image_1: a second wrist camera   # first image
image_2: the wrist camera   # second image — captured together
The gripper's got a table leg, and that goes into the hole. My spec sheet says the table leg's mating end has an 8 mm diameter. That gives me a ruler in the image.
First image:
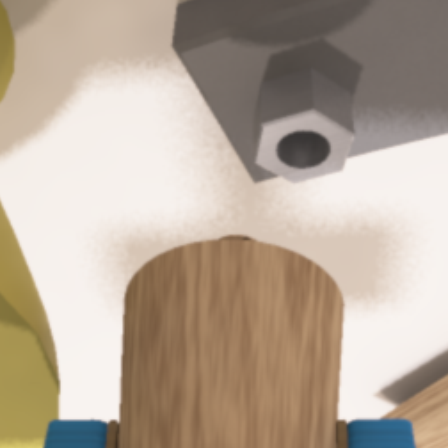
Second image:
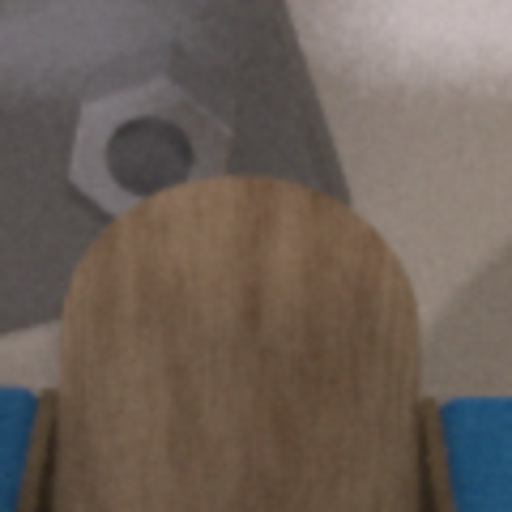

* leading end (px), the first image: (237, 251)
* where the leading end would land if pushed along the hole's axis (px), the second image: (252, 181)
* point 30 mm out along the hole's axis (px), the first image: (311, 304)
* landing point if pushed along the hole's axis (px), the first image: (238, 142)
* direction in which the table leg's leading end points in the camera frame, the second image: [0.02, -0.41, 0.91]
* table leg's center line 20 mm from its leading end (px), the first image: (230, 372)
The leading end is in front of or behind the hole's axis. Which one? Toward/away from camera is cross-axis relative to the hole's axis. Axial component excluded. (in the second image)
behind
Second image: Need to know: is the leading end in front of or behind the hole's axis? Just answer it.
behind
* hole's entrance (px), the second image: (149, 157)
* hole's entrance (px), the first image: (303, 149)
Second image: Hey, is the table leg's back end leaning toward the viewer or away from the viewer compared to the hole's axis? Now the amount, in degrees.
1.1° away
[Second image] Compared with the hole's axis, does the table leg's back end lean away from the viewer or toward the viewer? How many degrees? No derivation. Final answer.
1.1° away
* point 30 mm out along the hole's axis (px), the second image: (116, 296)
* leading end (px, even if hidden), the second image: (242, 280)
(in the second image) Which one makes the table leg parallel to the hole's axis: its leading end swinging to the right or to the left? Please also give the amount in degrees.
2.2° right
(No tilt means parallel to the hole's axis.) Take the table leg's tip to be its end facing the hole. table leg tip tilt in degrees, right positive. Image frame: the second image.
-2.2
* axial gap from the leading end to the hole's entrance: 21.9 mm
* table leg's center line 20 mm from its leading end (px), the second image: (239, 400)
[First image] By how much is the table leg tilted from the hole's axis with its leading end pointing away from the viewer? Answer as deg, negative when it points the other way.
1.4
